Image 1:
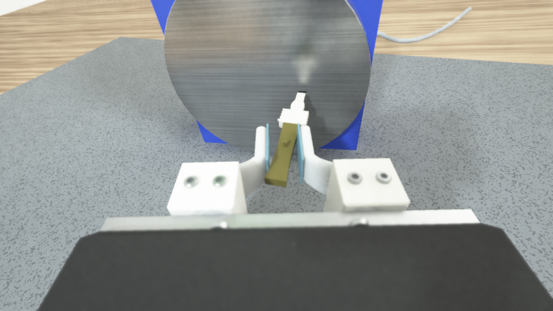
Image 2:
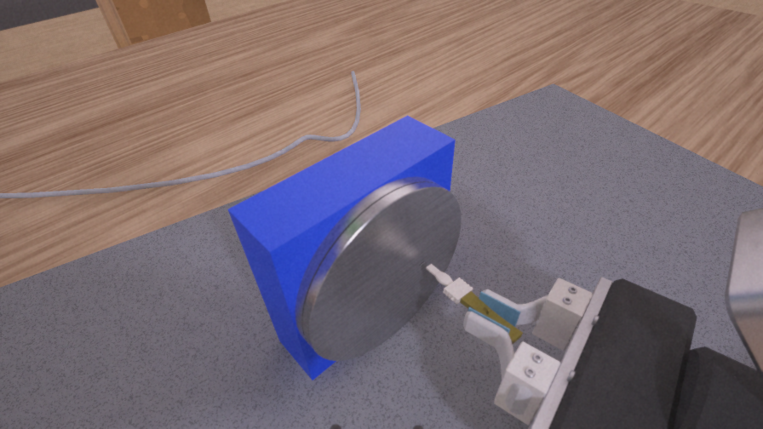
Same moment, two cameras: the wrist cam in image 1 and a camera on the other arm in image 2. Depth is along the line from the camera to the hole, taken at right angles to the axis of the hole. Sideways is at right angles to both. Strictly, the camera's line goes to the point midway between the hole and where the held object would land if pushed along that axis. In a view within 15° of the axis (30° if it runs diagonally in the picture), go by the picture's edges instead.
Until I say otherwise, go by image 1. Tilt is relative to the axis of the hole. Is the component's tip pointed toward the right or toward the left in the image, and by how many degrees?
Toward the right, 3°
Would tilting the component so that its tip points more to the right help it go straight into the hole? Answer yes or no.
no
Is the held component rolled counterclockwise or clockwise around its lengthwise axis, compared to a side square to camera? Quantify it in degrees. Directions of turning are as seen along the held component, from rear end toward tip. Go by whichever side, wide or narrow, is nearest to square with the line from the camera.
Unclear from this view: somewhere between 12° clockwise and 23° counterclockwise. A closer look or another angle would help.
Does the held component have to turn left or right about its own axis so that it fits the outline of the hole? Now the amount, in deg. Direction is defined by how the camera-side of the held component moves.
Can't tell exactly from this view: somewhere between 23° left and 12° right. I'd look again from closer, or from another side.
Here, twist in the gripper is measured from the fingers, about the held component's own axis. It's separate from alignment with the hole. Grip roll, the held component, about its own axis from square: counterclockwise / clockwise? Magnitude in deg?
Hard to tell from this view: probably between 13° clockwise and 22° counterclockwise. I'd look again from closer, or from another side.
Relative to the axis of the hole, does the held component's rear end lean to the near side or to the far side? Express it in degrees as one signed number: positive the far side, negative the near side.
+1
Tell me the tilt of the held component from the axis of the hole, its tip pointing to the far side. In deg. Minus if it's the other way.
-1
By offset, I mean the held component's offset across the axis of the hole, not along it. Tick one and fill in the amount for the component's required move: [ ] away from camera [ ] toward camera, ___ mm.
Away from camera, 2.1 mm
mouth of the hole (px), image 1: [302, 92]
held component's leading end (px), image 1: [301, 93]
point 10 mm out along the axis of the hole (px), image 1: [300, 102]
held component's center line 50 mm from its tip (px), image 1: [281, 162]
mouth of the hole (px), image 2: [421, 263]
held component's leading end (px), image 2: [428, 266]
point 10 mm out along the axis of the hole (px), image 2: [434, 273]
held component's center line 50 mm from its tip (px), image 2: [500, 325]
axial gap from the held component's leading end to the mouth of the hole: 5.2 mm
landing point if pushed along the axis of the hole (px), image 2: [421, 261]
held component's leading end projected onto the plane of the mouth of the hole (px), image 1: [302, 88]
